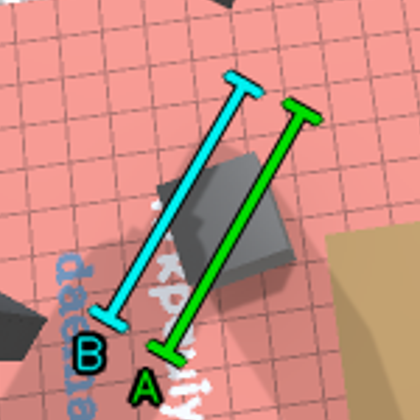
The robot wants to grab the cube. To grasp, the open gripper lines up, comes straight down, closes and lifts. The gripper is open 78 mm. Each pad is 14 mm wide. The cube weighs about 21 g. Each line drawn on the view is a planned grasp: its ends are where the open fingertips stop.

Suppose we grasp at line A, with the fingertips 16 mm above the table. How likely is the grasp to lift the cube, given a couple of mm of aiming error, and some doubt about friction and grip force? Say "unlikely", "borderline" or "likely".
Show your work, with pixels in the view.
Open fingertips: [166, 353] and [302, 111]
Way in: clear.
The fingers overlap it by 13 mm from their tips.
Width at the pads: 39 mm
Once gripped, the pads press on it head-on.
Weight: about 21 g
Center of mass: [229, 224], 2 mm horizontally from the middle of where it's gripped
The pads can hold that.
Answer: likely
